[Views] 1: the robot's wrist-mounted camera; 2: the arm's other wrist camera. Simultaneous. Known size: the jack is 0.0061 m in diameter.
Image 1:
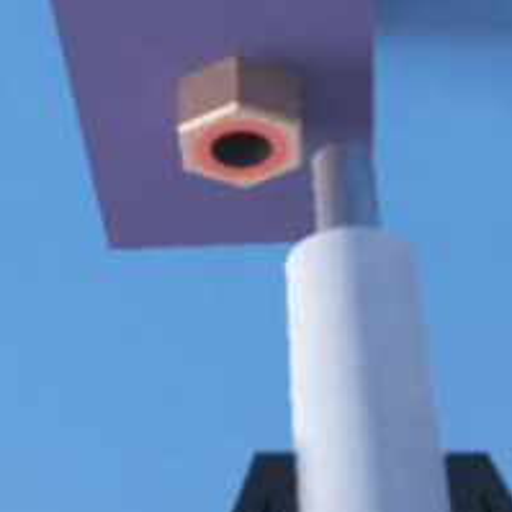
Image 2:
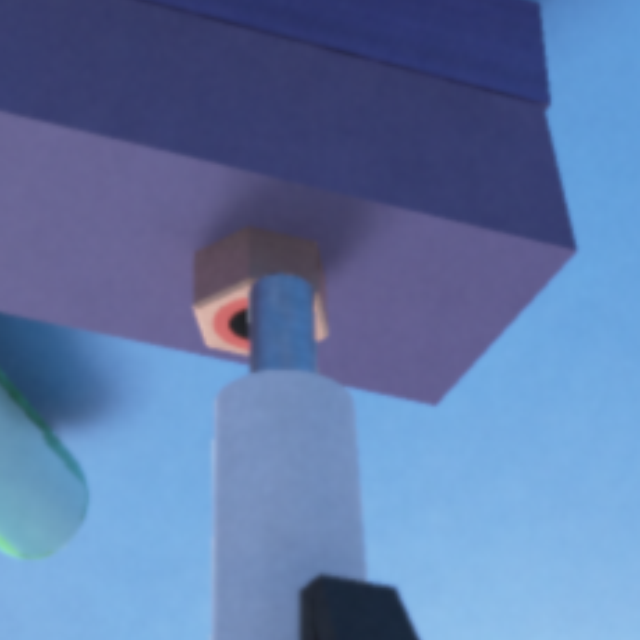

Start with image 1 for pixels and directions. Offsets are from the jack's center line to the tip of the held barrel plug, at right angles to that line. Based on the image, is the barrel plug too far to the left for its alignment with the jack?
No

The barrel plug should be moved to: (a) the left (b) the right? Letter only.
a

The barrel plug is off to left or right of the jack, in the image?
Right

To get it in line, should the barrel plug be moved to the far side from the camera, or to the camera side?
To the far side from the camera, 1.9 mm.

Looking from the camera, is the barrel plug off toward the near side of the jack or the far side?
Near side

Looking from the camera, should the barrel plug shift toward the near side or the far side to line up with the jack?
Far side
